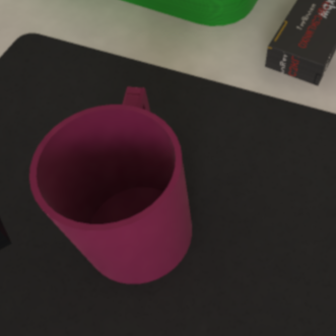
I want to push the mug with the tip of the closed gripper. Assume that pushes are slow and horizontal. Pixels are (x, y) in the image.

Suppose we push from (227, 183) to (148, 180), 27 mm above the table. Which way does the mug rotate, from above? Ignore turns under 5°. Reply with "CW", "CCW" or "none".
CCW

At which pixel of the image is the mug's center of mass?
(130, 199)

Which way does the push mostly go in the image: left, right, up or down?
left
